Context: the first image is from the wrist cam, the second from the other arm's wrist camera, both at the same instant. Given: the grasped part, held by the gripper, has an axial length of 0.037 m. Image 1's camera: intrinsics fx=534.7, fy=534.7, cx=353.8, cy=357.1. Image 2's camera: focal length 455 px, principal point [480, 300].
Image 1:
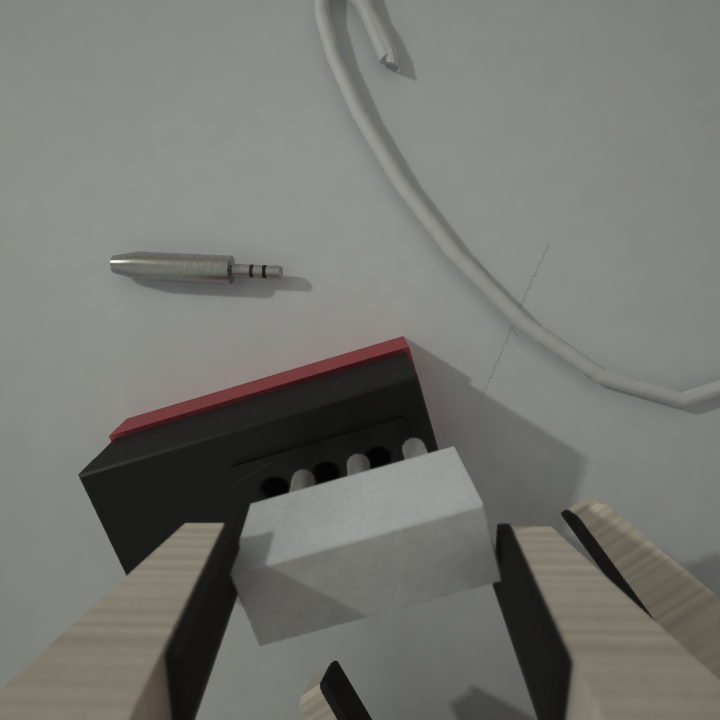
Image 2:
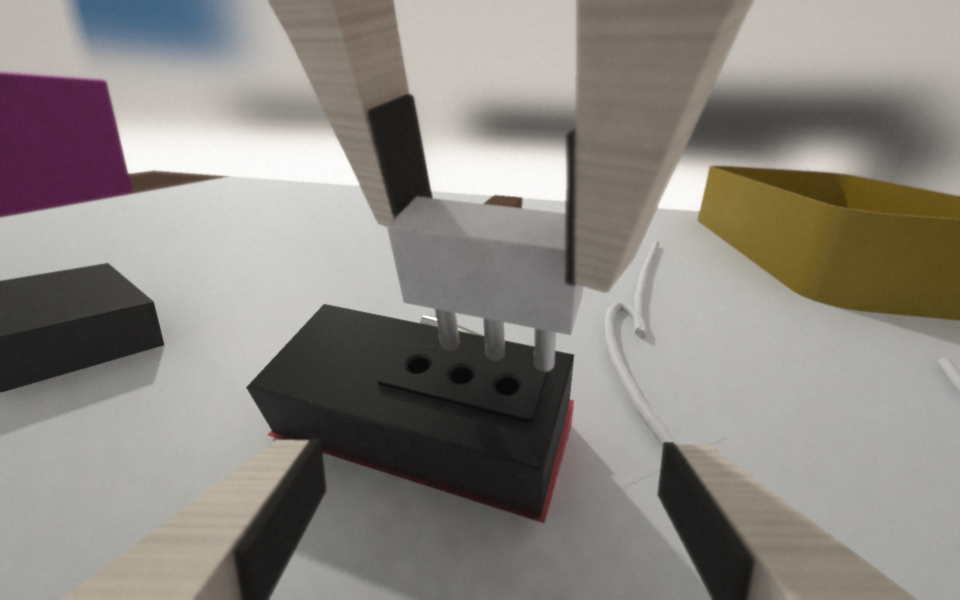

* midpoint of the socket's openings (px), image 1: [326, 476]
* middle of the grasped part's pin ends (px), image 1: [358, 464]
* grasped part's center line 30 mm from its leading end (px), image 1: [365, 550]
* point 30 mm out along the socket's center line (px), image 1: [323, 559]
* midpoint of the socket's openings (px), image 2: [461, 373]
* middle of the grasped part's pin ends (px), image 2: [495, 353]
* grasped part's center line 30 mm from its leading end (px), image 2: [489, 249]
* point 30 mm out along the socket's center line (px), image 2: [448, 277]
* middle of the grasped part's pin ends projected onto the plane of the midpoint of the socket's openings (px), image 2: [496, 370]
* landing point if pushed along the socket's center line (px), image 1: [357, 451]

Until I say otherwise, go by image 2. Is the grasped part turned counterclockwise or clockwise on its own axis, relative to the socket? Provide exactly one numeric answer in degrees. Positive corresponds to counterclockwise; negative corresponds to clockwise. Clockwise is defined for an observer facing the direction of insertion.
0

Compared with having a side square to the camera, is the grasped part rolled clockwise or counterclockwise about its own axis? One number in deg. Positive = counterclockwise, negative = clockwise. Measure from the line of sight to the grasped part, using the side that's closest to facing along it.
-21

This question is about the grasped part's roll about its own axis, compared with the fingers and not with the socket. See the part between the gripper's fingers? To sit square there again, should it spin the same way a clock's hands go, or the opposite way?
It should spin the same way as a clock's hands, by 16°.

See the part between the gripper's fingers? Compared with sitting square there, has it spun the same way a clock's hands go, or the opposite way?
It has spun the opposite way to a clock's hands, by 16°.

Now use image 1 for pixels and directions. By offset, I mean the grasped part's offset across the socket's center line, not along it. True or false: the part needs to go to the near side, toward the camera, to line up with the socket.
False

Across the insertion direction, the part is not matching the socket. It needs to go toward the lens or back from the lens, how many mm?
Back from the lens, 5.6 mm.
